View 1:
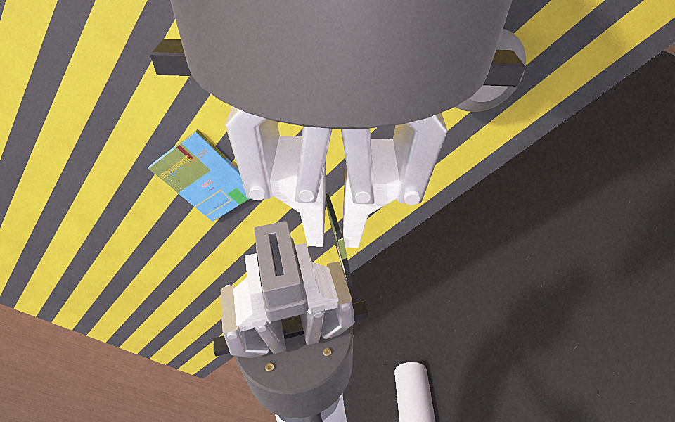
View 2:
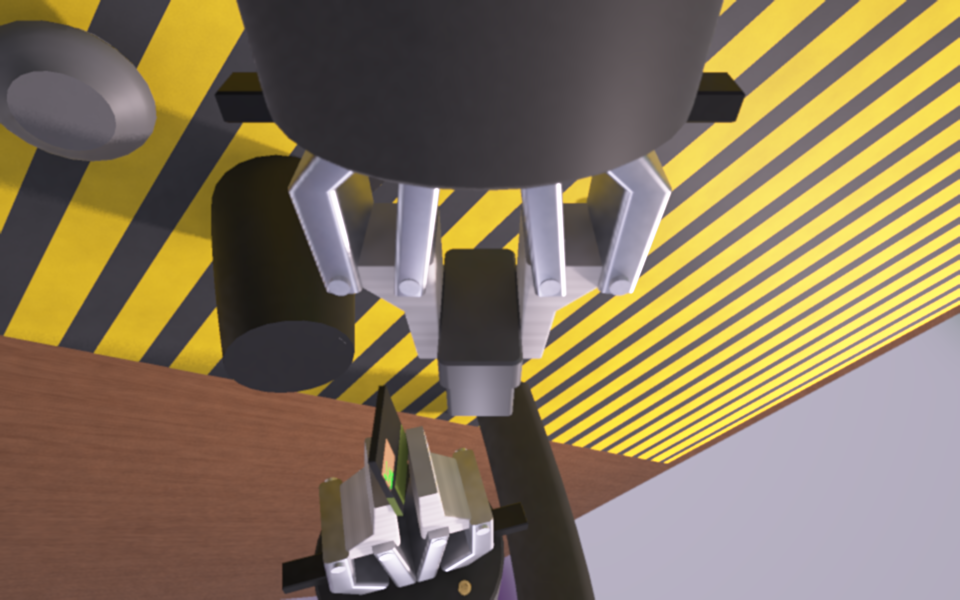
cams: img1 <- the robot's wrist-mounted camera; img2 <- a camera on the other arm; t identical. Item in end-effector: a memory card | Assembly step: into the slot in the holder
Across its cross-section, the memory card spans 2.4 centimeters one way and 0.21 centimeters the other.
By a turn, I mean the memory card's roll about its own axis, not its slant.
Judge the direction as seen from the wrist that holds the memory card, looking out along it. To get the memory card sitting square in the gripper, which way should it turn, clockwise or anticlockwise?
Clockwise
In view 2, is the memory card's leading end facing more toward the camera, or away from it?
Toward
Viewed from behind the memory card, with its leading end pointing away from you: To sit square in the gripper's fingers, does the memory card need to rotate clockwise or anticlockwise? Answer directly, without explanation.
Clockwise
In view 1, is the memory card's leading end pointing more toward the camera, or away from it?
Away
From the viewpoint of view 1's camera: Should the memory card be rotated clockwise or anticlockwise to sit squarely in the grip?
Clockwise
